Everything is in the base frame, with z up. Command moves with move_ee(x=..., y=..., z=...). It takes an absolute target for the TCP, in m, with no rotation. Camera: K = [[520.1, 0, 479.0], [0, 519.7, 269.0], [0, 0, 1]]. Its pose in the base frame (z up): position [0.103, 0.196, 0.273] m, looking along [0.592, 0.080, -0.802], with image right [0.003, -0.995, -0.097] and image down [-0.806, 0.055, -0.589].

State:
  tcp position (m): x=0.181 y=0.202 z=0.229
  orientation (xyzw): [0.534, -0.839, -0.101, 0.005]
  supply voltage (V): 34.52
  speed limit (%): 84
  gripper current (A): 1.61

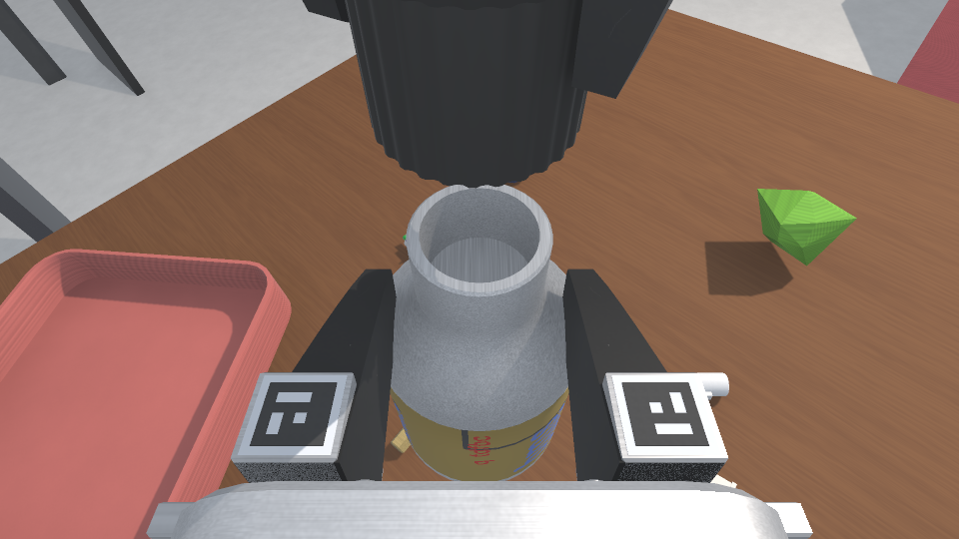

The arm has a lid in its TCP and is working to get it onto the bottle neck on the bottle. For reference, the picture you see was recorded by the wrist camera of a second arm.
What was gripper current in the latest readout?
1.61 A

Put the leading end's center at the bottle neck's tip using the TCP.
move_ee(x=0.176, y=0.204, z=0.201)
